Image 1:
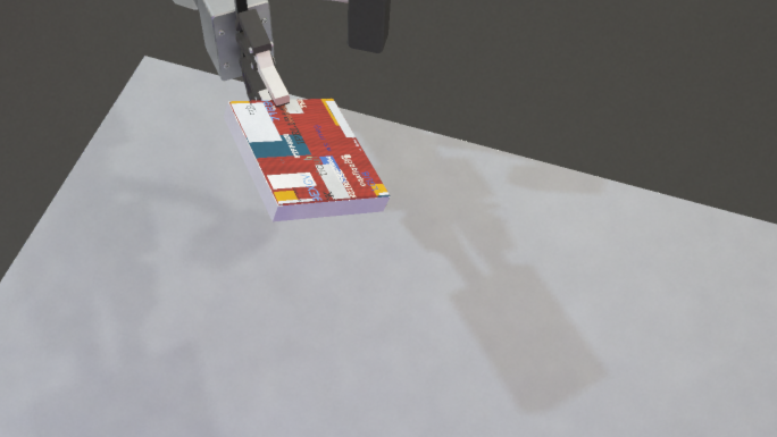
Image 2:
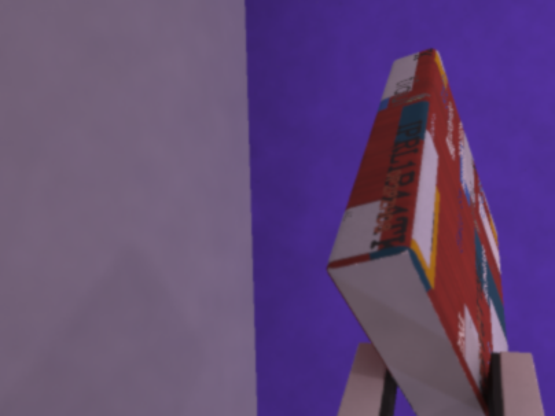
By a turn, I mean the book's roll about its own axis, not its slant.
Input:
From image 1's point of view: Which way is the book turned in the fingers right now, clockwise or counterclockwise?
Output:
Clockwise
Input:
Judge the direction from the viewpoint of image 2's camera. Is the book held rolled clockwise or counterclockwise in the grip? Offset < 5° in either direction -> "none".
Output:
Counterclockwise
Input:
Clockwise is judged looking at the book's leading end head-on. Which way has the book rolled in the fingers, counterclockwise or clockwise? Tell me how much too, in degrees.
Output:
Clockwise, 20°
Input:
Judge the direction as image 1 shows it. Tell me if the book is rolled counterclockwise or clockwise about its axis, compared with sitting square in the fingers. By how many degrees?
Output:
Clockwise, 20°
